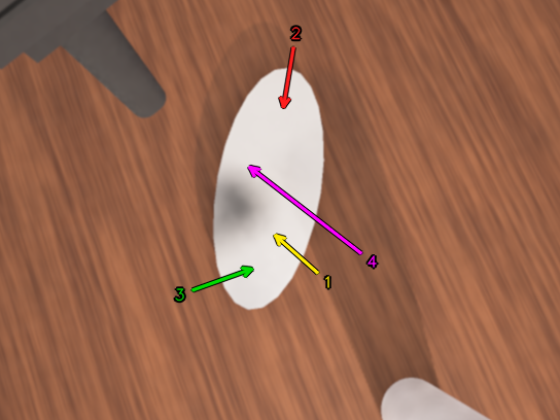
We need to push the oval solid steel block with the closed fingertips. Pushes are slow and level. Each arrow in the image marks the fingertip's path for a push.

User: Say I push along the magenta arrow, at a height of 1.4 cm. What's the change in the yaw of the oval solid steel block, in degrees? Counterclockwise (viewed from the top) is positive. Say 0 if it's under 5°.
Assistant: 0
